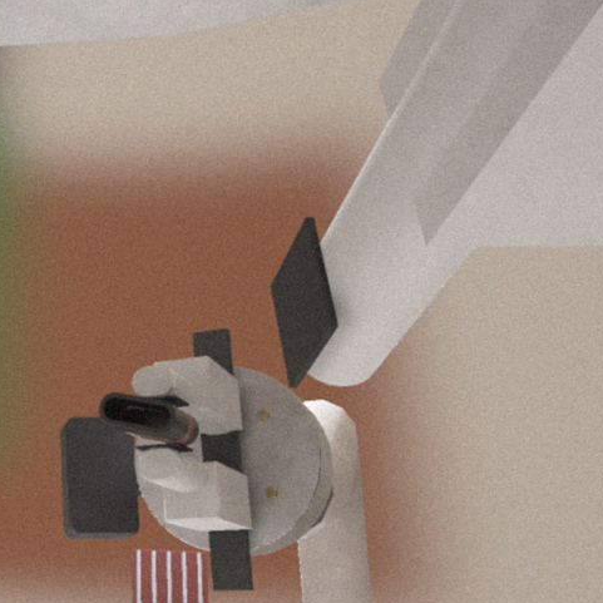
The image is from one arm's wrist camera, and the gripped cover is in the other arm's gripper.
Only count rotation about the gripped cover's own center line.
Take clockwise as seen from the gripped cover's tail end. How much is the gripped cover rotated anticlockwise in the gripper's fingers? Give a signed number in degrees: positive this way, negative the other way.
15.8

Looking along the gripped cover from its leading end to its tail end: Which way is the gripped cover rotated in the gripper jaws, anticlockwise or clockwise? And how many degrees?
clockwise, 15.8°

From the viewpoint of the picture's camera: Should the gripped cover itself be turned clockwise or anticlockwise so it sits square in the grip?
anticlockwise

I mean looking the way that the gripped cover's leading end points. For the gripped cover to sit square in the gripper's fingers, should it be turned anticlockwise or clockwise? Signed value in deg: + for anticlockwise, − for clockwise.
-15.8
